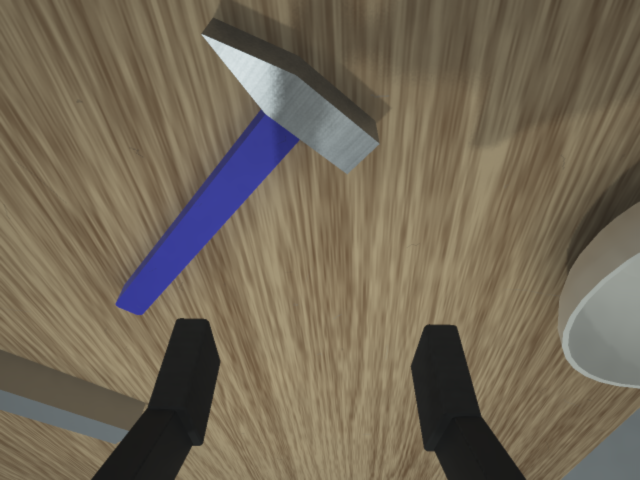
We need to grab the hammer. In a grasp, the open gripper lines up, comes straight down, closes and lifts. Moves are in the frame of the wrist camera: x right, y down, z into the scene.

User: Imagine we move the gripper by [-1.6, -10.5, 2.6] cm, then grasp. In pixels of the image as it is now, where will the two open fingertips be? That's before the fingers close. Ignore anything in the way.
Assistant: [191, 57] and [359, 62]

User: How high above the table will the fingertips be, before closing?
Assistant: 0.9 cm

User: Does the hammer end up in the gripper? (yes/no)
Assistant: yes

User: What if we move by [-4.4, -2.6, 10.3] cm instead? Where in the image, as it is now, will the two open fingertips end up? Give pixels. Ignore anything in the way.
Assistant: [185, 252] and [298, 255]

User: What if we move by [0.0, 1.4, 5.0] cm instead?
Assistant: [244, 345] and [390, 349]
